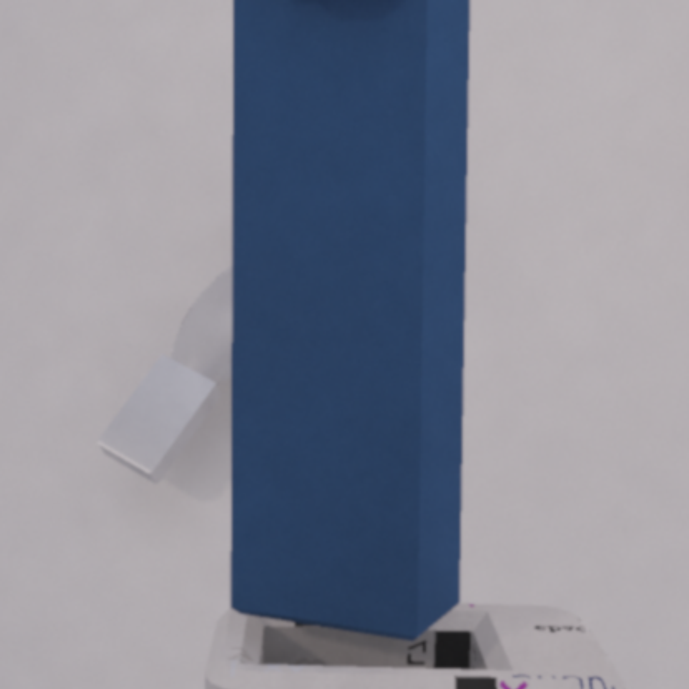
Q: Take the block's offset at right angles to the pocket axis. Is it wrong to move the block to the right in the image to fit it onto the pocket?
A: No

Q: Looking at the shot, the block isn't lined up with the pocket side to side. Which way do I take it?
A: Right
